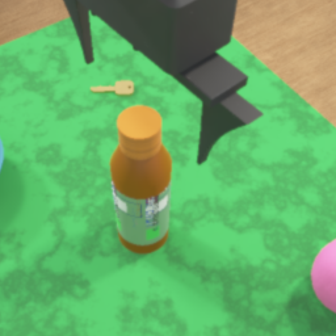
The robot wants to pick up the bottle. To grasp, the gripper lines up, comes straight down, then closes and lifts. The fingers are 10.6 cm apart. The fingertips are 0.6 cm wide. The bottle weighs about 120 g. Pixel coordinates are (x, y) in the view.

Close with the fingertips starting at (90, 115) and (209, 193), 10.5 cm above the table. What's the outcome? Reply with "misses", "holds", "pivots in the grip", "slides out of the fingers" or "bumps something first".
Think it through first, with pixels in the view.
Way in: clear.
The fingers overlap it by 2.6 cm from their tips.
Width at the pads: 3.2 cm
Once gripped, the pads press on it about 15° from head-on.
Weight: about 120 g
Center of mass: (141, 192), 0.1 cm horizontally from the middle of where it's gripped
The pads can hold that.
Answer: holds
